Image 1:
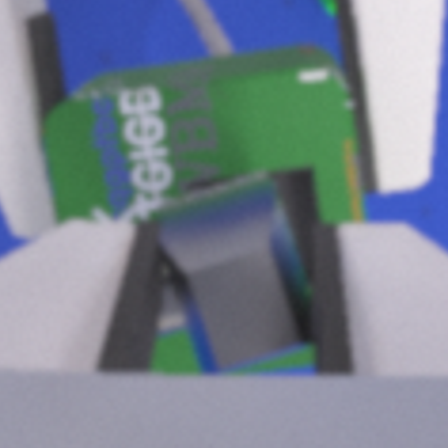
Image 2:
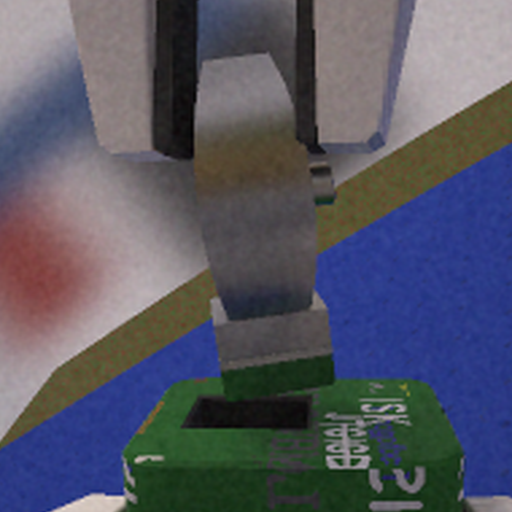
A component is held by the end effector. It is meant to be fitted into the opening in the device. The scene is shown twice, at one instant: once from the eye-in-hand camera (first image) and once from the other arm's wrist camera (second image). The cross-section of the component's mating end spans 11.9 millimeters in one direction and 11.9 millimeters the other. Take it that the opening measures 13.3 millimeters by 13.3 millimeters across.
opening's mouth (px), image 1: (259, 234)
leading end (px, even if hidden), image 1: (228, 238)
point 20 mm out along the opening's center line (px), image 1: (252, 292)
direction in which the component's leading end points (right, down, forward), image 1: [-0.06, 0.03, 1.00]
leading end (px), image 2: (275, 376)
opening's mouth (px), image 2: (250, 410)
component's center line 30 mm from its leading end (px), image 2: (239, 107)
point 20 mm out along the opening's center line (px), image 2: (247, 236)
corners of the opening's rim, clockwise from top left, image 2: (201, 396), (308, 396), (306, 428), (184, 427)
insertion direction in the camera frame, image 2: [0.00, 0.98, 0.20]
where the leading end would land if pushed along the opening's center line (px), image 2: (276, 414)
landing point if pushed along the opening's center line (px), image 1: (230, 227)
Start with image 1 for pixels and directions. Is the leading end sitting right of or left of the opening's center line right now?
left
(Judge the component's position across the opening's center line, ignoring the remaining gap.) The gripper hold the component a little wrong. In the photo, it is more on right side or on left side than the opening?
Left side
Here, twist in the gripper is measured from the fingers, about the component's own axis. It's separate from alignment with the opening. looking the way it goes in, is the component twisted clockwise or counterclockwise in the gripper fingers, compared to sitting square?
counterclockwise
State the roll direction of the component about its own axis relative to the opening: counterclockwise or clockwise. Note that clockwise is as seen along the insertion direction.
counterclockwise
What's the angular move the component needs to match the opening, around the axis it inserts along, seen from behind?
8.9 degrees clockwise
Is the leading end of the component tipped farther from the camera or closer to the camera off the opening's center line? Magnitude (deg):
farther, 7.9°
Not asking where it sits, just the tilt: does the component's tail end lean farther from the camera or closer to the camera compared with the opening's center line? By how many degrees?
closer, 7.9°
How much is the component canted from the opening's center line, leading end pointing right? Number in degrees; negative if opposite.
-4.2
